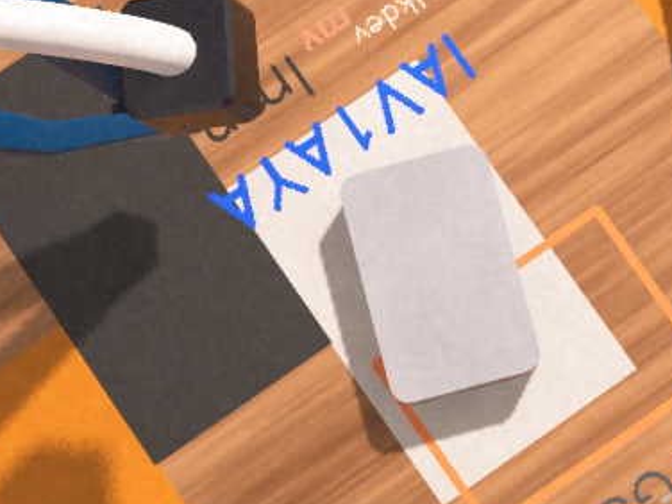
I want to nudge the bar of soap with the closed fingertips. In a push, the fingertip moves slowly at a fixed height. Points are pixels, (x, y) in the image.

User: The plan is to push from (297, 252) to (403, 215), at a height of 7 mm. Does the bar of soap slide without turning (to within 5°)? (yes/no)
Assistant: no

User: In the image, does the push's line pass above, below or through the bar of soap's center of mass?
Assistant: Above it

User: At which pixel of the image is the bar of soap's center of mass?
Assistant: (440, 276)

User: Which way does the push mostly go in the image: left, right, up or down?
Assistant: right
